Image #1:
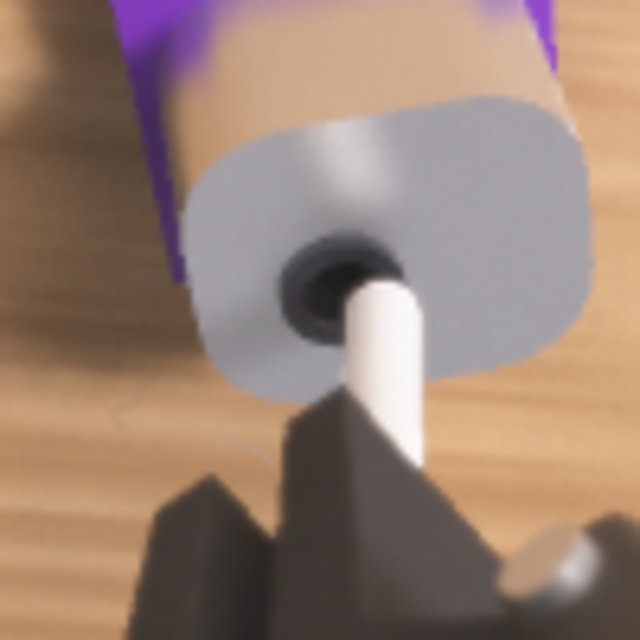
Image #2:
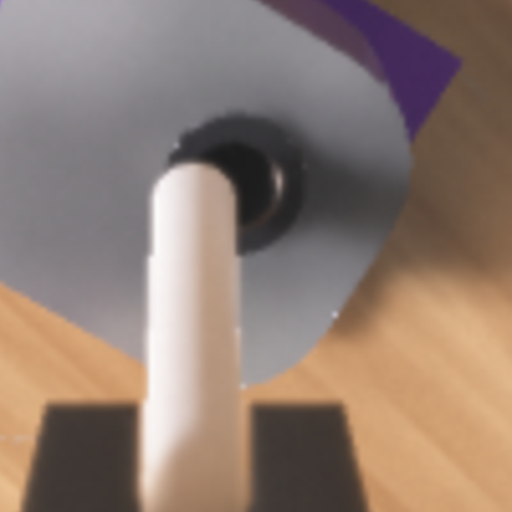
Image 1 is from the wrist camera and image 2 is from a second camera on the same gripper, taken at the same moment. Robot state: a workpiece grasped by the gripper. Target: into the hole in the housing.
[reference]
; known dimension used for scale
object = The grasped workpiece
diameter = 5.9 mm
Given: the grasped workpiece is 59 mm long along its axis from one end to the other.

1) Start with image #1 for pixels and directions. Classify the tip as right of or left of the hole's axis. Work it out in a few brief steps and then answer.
Tip at [382, 314], hole at [343, 297]
Gap along the axis ≈ 4.8 mm
Pushed straight in, it lands at [372, 278]
Its miss has a component of 32.7 px right
Scale that way ≈ 12.07 px/mm
Offset = 32.7 / 12.07 = 2.7 mm
Answer: right

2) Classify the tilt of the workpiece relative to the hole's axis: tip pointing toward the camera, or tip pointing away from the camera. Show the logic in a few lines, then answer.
If it were straight, the workpiece would be seen about 39° from end-on
It's seen about 27° from end-on
Its back end leans 39 - 27 = 12° toward the camera, so its tip points away from the camera
Answer: away

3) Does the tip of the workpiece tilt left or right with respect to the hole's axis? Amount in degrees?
7° right

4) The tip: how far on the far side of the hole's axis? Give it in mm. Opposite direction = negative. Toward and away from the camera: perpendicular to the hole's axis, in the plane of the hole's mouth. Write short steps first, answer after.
Image #1: tip at [382, 314], hole at [343, 297]
Image #2: tip at [194, 200], hole at [235, 186]
Let g be the gap along the axis, d the offset away from image #1's camera, and s the offset to the right in image #1
s ≈ 2.7 mm
In image #1 it looks 2.0 mm out along the axis: 0.62 g + 0.78 d - 0.01 s = 2.0
In image #2 it looks 1.0 mm out along the axis: 0.24 g - 0.86 d - 0.45 s = 1.0
Solving: g = 4.8 mm, d = -1.2 mm
Answer: -1.2

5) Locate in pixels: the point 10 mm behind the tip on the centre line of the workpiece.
[381, 373]

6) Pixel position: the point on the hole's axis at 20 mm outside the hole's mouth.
[381, 454]

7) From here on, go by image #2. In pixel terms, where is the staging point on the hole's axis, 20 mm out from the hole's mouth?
[236, 260]

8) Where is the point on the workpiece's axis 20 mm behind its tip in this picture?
[194, 350]

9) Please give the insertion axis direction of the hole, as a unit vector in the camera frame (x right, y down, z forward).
[0.02, -0.43, 0.90]

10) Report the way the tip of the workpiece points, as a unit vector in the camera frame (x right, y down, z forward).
[0.00, -0.63, 0.77]

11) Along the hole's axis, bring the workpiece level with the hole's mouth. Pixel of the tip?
[195, 184]

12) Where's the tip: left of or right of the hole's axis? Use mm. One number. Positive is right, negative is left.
-3.0

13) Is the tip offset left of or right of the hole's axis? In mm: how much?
3.0 mm left
